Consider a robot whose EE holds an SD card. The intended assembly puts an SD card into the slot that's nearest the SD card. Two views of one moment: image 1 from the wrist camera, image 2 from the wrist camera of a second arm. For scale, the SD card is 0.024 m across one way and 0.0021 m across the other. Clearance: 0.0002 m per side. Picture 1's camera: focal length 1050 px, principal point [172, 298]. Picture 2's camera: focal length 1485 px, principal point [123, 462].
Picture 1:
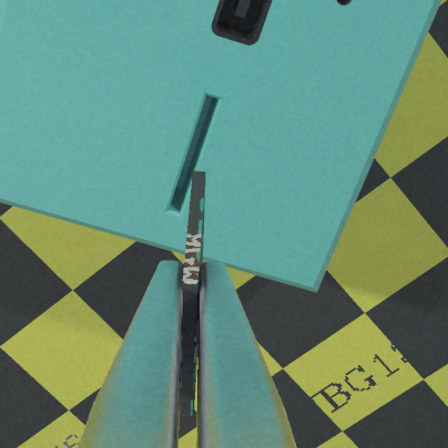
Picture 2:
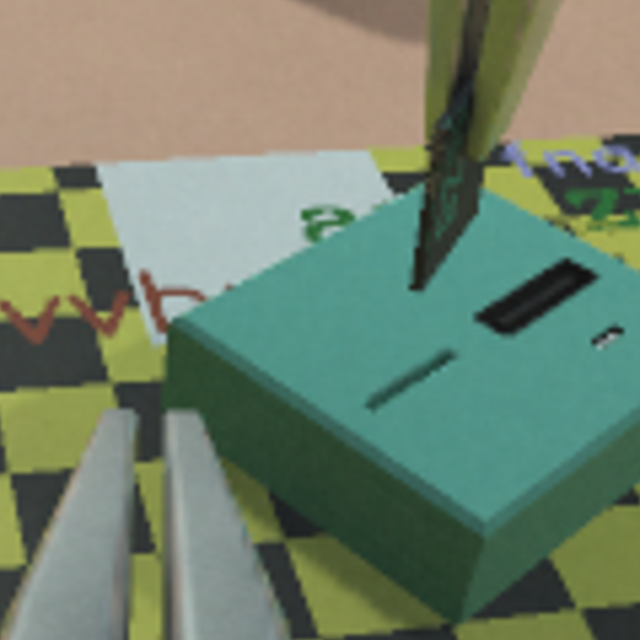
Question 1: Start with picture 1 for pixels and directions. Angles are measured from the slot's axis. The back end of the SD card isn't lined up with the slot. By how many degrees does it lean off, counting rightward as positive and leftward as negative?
-2°

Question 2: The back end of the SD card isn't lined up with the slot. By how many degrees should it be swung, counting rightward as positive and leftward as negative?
+2°

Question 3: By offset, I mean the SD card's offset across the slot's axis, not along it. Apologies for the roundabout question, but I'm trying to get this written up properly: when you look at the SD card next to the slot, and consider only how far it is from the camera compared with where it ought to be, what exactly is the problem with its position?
It's too far from the camera

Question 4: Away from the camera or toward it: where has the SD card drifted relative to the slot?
Away from it

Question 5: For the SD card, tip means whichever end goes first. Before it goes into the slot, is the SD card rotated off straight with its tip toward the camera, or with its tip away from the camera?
It's rotated with its tip toward the camera.

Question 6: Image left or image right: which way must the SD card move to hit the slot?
Image left

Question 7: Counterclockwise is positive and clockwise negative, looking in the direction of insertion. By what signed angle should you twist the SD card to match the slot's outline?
-16°
